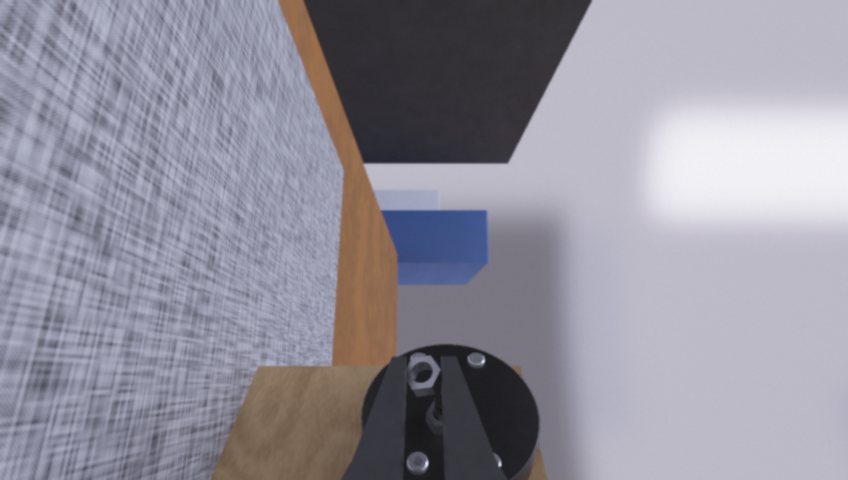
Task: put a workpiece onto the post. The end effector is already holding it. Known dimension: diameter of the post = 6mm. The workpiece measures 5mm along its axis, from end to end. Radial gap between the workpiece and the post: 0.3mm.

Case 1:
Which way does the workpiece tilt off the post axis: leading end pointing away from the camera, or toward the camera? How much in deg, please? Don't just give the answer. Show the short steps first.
Leading end at (425, 379)
10 mm back along its center line: (417, 364)
If it were straight, that would be at (425, 355)
The difference has a component of 7.1 px toward the camera
At about 2.69 px/mm, that's 7.1 / 2.69 = 2.6 mm
Its rear end leans asin(2.6 / 10) = 15° that way, so its leading end points away from the camera
Final answer: Away, 15°
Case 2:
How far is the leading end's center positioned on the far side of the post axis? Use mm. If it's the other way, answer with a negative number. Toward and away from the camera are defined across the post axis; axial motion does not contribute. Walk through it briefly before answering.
Leading end at (425, 379), post at (442, 400)
Gap along the axis ≈ 18.3 mm
Pushed straight on, it lands at (425, 419)
Its miss has a component of 19.5 px toward the camera
Scale that way ≈ 2.63 px/mm
Offset = 19.5 / 2.63 = 7.4 mm
Final answer: -7.4
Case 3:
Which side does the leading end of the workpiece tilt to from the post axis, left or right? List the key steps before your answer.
Leading end at (425, 379)
10 mm back along its center line: (417, 364)
If it were straight, that would be at (425, 355)
The difference has a component of 7.8 px left
At about 3.54 px/mm, that's 7.8 / 3.54 = 2.2 mm
Its rear end leans asin(2.2 / 10) = 13° that way, so its leading end points right
Final answer: Right
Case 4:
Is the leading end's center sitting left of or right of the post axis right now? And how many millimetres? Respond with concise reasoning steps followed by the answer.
Leading end at (425, 379), post at (442, 400)
Gap along the axis ≈ 18.3 mm
Pushed straight on, it lands at (425, 419)
Its miss has a component of 16.9 px left
Scale that way ≈ 3.07 px/mm
Offset = 16.9 / 3.07 = 5.5 mm
Final answer: Left, 5.5 mm
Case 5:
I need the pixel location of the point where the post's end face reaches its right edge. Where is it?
(451, 400)
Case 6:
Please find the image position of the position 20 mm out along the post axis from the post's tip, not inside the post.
(444, 357)
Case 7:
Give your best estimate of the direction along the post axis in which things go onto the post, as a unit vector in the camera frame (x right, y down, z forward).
[0.00, 0.85, 0.52]
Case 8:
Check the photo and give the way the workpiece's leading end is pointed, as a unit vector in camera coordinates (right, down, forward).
[0.23, 0.67, 0.71]
